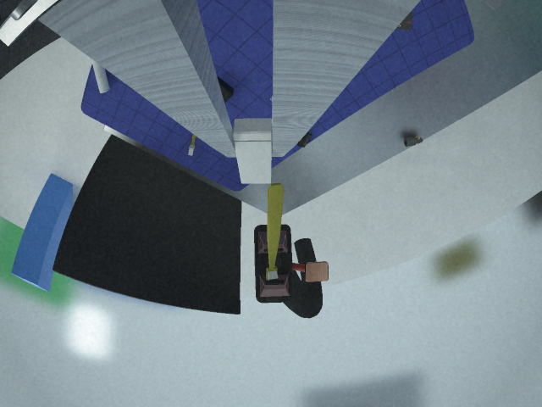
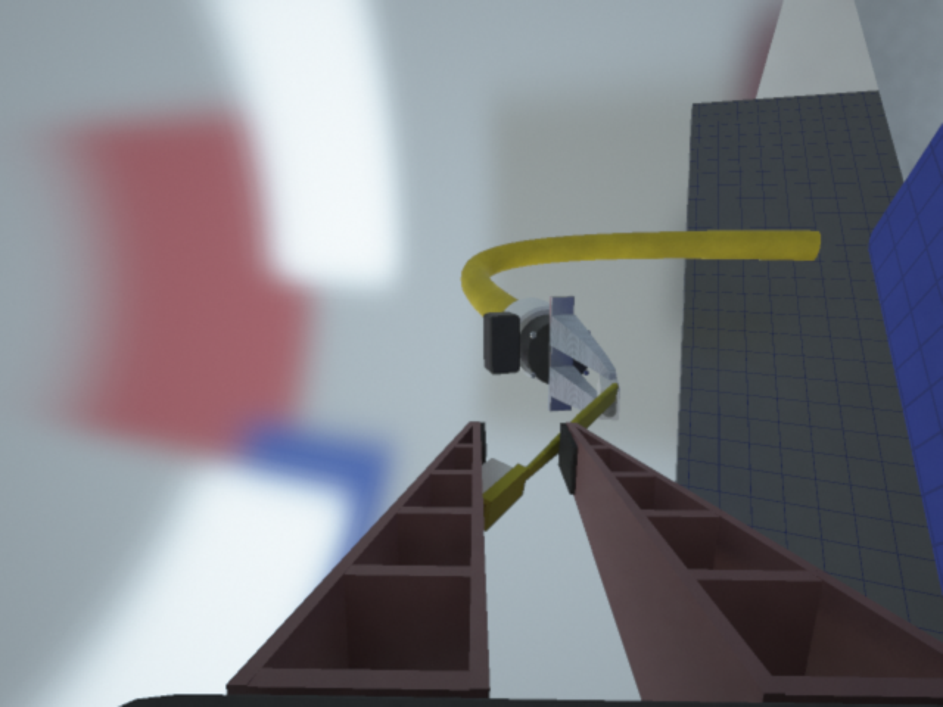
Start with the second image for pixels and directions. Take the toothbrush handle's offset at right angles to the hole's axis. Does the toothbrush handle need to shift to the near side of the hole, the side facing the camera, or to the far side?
far

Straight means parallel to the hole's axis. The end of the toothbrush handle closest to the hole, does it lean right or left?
It leans right.

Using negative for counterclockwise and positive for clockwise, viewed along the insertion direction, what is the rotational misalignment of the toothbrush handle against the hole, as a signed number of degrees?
+10°

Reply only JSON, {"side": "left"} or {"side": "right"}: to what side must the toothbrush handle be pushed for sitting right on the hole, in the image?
{"side": "left"}

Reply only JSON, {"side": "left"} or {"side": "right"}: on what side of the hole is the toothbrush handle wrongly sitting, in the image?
{"side": "right"}

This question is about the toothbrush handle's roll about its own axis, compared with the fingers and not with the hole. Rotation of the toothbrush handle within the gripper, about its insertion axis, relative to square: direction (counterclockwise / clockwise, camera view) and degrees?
clockwise, 8°

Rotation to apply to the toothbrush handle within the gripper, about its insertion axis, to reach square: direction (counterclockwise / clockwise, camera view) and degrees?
counterclockwise, 8°
